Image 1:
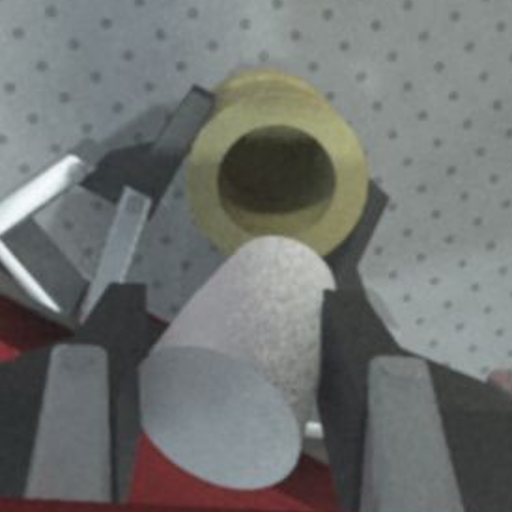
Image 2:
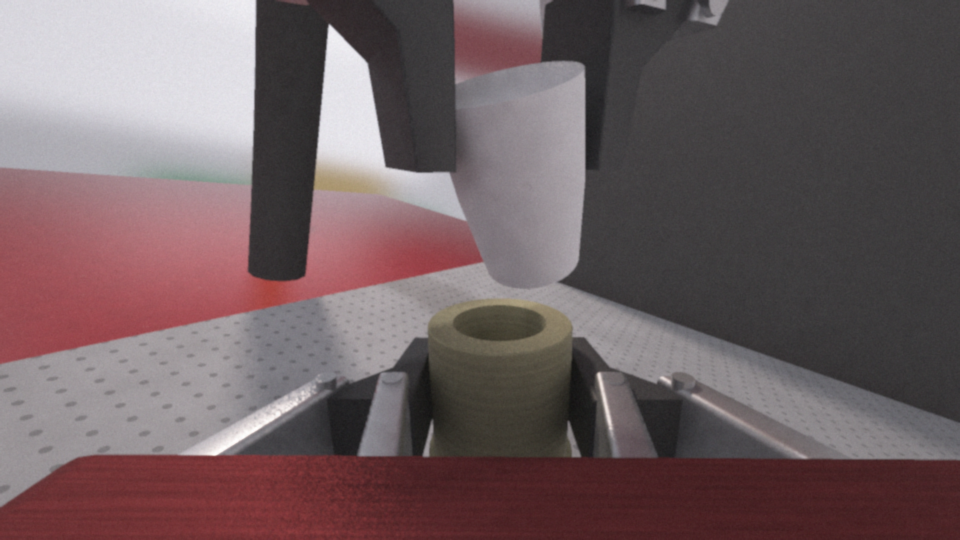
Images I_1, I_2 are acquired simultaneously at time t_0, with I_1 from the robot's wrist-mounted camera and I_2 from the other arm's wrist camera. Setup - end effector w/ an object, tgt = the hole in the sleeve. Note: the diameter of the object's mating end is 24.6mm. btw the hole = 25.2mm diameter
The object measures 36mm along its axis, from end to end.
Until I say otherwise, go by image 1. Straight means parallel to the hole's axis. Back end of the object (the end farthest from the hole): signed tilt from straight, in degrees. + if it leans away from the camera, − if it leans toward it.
9°

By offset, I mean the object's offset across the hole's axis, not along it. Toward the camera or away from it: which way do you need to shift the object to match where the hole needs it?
Toward

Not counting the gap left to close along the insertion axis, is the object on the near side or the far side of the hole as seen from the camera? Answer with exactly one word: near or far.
far

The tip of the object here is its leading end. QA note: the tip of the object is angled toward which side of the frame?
Right

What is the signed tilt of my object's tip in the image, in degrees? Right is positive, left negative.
23°

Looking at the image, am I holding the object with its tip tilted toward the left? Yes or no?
No

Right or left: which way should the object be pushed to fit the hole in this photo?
It should be pushed to the right.

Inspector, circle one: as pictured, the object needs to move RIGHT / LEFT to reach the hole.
Right
